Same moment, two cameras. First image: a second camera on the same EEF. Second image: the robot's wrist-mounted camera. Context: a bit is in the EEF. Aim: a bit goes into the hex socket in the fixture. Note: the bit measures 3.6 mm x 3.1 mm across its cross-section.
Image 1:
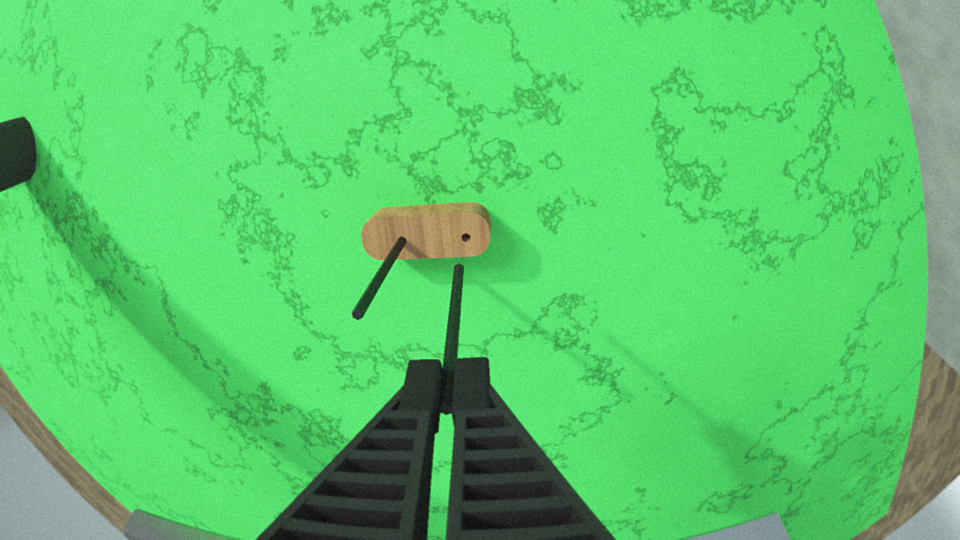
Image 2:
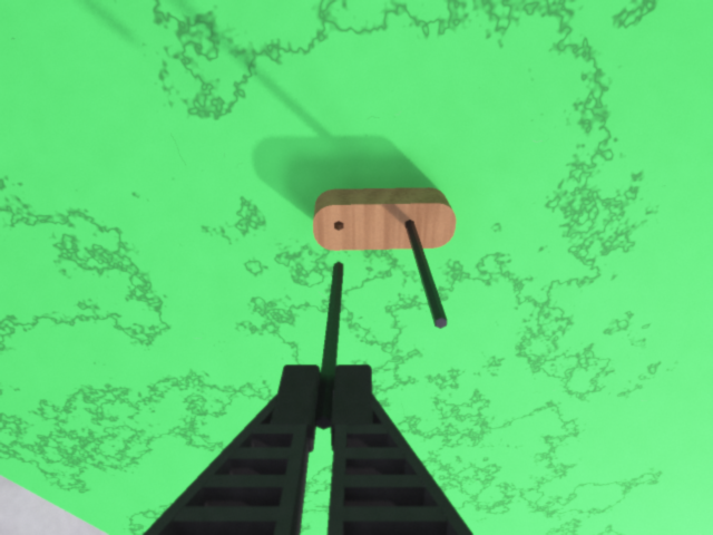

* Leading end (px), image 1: (459, 267)
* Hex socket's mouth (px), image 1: (466, 237)
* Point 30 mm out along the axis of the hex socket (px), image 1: (458, 269)
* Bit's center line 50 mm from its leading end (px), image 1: (449, 369)
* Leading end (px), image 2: (338, 266)
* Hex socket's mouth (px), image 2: (338, 225)
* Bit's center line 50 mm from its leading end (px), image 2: (328, 376)
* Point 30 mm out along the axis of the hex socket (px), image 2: (338, 268)
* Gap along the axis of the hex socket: 29 mm
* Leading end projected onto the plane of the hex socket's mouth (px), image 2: (338, 225)
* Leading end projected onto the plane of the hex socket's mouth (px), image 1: (466, 237)
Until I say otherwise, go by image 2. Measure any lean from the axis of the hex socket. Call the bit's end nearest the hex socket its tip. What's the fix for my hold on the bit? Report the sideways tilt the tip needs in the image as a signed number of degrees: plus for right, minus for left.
-3°
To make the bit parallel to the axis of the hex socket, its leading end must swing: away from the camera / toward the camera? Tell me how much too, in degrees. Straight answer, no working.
Toward, 3°
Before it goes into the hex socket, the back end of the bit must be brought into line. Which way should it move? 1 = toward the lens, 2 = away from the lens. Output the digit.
2
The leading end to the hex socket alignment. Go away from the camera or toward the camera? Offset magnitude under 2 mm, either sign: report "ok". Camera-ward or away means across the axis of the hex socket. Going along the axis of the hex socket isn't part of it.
ok
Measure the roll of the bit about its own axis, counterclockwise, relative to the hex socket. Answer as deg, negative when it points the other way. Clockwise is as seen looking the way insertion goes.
0
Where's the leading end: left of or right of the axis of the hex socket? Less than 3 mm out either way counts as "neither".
neither
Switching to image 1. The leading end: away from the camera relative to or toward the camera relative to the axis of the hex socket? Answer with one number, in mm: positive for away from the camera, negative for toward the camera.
0
